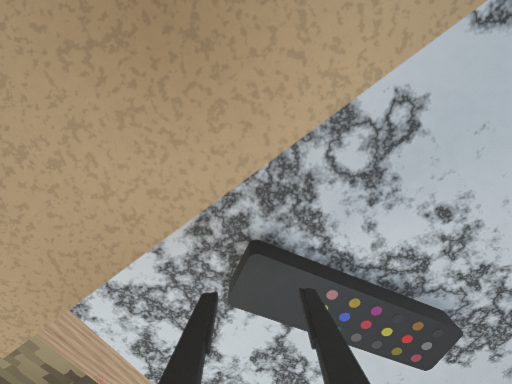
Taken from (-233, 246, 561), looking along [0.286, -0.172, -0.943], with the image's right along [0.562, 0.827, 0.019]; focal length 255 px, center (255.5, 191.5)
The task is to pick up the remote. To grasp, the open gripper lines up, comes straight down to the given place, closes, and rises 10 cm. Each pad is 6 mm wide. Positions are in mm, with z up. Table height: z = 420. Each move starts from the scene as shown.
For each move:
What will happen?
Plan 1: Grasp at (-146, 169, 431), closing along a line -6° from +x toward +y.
A finger catches its edge, and pushes it aside.
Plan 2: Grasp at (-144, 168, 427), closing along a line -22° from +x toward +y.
A finger catches its edge, and pushes it aside.
